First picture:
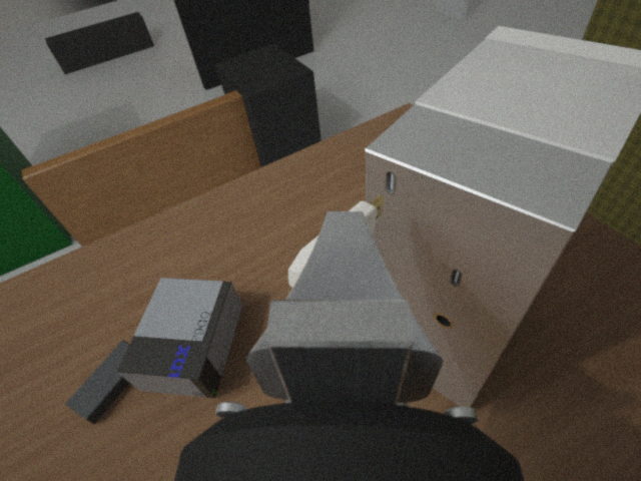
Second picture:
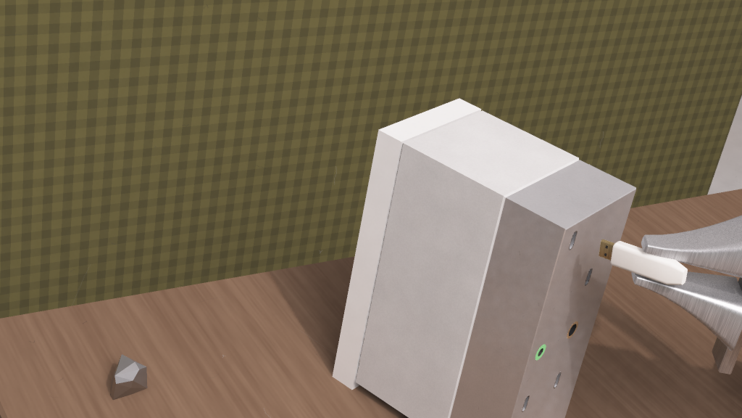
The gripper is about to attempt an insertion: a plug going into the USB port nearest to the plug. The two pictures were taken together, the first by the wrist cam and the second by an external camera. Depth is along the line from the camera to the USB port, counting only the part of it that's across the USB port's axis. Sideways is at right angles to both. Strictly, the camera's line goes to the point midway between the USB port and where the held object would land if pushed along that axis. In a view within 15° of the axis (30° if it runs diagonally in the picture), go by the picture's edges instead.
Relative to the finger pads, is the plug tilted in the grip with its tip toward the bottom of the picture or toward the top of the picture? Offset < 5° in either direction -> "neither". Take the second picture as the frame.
Down
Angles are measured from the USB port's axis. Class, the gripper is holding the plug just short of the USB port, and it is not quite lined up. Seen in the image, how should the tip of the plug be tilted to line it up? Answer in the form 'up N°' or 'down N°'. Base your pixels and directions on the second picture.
up 8.0°
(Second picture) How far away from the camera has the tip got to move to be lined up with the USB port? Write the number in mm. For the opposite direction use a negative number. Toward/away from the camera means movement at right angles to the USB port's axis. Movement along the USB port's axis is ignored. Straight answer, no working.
-3
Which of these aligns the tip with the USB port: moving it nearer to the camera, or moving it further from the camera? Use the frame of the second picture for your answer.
Nearer
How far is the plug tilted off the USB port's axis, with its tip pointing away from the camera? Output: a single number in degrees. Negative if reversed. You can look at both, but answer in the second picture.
4.1
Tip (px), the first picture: (379, 205)
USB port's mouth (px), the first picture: (390, 183)
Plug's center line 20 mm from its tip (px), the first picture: (341, 239)
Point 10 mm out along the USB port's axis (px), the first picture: (373, 200)
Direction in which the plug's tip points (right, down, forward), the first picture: [0.63, -0.52, 0.58]
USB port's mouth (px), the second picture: (572, 240)
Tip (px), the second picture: (600, 247)
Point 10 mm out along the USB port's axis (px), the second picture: (592, 250)
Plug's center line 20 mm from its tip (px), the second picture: (641, 262)
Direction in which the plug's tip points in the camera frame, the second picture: [-0.78, -0.29, 0.56]
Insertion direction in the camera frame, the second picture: [-0.75, -0.43, 0.50]
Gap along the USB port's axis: 12 mm
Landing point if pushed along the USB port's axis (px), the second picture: (577, 235)
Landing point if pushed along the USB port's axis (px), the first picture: (400, 184)
